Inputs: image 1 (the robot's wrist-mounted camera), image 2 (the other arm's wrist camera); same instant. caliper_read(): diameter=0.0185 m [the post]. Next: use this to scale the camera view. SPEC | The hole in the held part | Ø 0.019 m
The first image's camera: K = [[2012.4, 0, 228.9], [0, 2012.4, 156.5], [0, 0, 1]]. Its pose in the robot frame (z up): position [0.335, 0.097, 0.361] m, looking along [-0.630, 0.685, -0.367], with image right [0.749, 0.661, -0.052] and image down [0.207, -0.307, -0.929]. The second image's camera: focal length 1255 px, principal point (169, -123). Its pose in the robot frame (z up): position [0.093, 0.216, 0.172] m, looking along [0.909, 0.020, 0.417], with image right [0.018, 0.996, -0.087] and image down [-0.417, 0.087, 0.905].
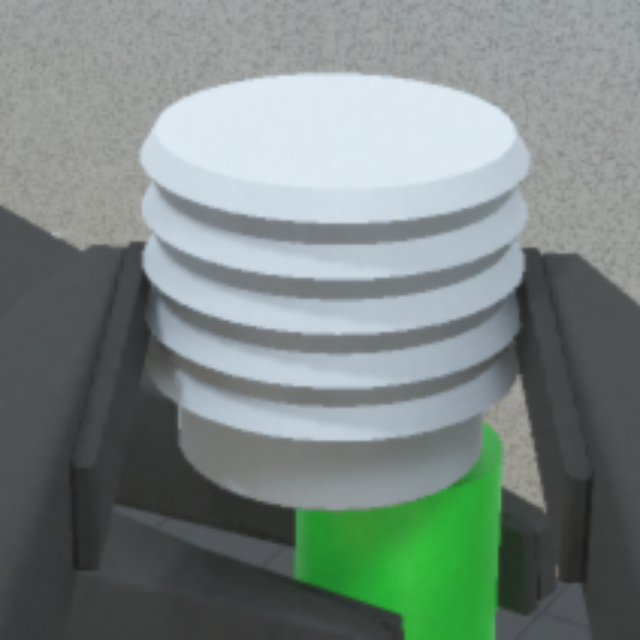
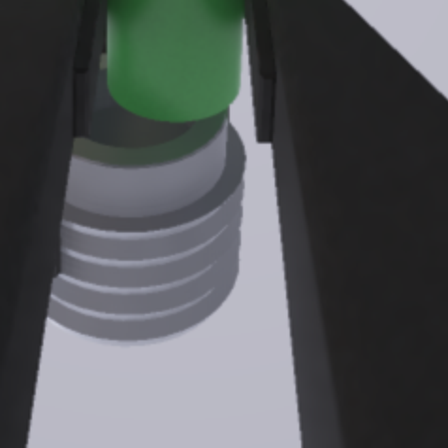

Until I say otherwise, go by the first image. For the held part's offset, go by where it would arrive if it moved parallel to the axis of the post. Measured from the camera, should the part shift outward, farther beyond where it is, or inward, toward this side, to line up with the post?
Outward
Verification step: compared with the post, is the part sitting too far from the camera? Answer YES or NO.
NO
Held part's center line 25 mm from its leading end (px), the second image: (128, 247)
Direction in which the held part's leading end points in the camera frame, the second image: [0.03, -0.90, -0.43]
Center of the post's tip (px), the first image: (399, 443)
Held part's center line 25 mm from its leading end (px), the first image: (334, 170)
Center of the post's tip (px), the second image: (174, 81)
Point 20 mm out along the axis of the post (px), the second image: (171, 197)
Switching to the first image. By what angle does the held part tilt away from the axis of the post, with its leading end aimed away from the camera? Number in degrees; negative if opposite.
1
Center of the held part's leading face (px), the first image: (330, 437)
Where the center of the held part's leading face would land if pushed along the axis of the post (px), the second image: (130, 94)
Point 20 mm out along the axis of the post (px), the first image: (404, 234)
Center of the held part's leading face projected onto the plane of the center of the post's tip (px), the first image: (330, 455)
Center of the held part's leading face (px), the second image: (130, 104)
